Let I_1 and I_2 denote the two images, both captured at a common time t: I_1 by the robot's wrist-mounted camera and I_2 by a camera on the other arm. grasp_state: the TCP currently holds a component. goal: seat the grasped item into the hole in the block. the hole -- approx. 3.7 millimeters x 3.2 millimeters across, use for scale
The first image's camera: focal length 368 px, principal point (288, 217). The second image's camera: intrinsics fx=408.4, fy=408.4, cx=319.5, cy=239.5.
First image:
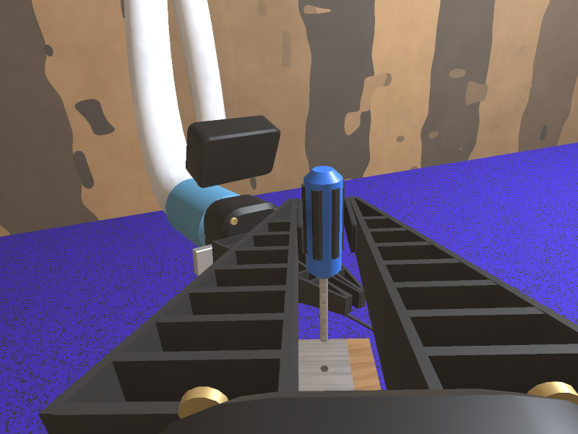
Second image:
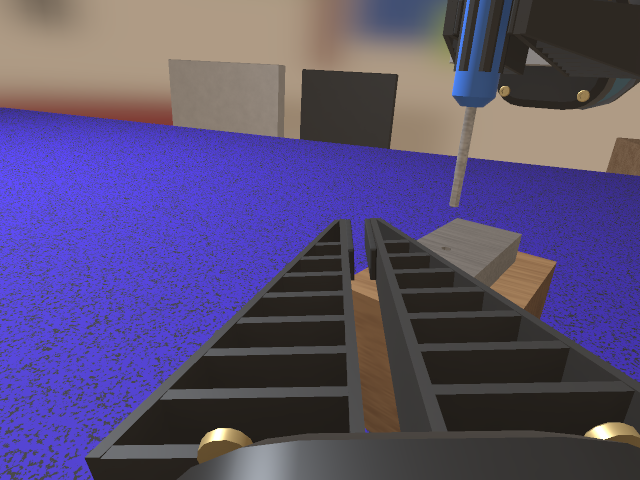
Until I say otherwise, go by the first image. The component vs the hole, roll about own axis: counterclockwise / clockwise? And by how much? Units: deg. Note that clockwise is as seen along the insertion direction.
Hard to tell from this view: somewhere between 29 degrees clockwise and 10 degrees counterclockwise. A closer look or another angle would help.
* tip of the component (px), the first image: (324, 340)
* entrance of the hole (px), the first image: (324, 368)
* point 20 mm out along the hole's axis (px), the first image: (323, 332)
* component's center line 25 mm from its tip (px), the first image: (323, 290)
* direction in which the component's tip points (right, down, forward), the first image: [0.05, 0.91, 0.42]
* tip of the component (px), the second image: (453, 206)
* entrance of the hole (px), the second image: (446, 248)
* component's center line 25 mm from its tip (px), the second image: (467, 131)
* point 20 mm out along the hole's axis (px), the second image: (456, 194)
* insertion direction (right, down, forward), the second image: [-0.06, 0.93, 0.37]
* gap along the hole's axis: 15.7 mm
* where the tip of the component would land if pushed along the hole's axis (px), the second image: (446, 248)
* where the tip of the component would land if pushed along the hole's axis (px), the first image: (324, 368)
